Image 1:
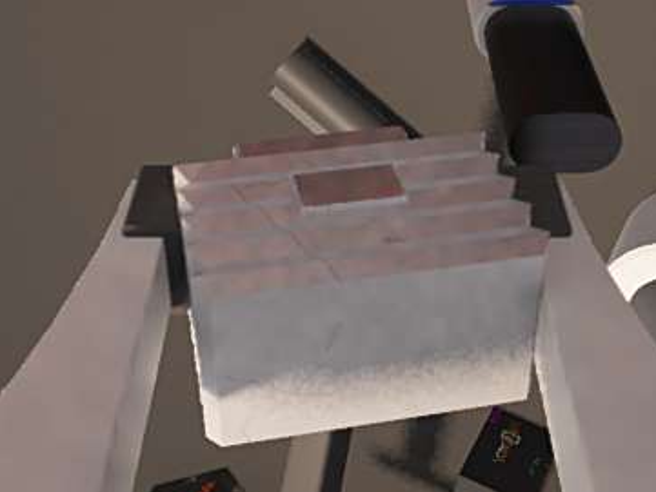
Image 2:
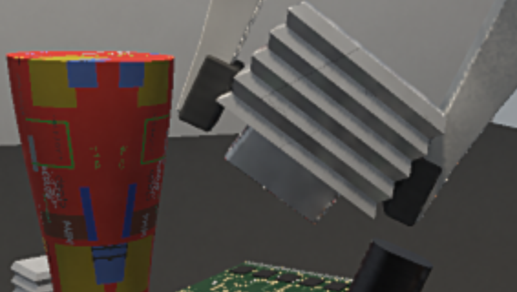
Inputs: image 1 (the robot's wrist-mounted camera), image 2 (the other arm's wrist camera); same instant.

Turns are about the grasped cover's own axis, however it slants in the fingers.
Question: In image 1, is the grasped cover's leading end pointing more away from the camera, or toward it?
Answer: Away
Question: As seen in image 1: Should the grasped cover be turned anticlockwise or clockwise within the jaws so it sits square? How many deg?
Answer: 0°
